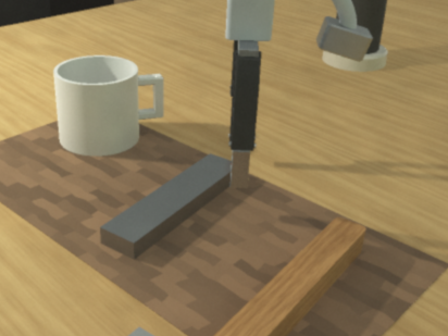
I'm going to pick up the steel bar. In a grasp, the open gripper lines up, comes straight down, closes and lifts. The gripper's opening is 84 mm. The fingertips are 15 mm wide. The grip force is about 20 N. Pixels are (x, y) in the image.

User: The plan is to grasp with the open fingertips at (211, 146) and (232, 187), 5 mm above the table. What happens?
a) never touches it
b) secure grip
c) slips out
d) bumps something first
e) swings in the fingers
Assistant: c
